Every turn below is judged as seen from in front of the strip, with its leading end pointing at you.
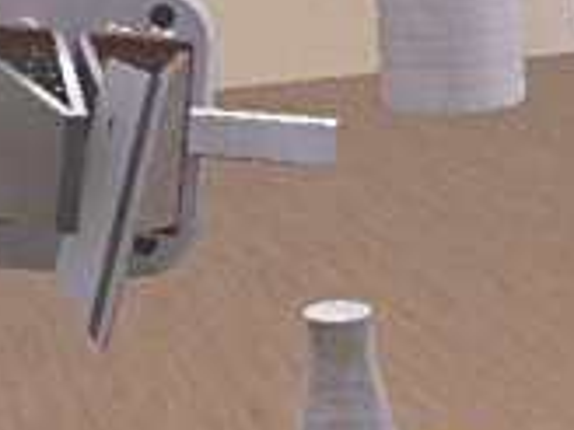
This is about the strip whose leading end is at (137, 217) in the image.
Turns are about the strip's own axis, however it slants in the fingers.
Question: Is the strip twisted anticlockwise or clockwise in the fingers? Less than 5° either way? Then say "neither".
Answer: clockwise
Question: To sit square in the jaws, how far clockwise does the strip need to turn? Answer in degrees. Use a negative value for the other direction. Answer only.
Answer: -9
